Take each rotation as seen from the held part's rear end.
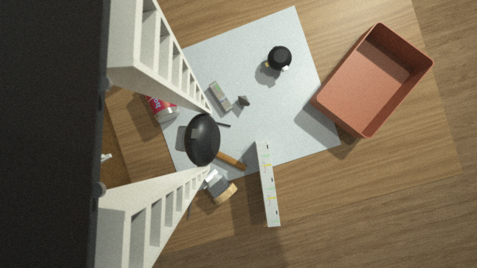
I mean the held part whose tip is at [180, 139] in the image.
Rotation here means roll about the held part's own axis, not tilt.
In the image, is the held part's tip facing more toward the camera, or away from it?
away

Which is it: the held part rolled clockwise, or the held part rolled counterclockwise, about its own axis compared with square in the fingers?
clockwise
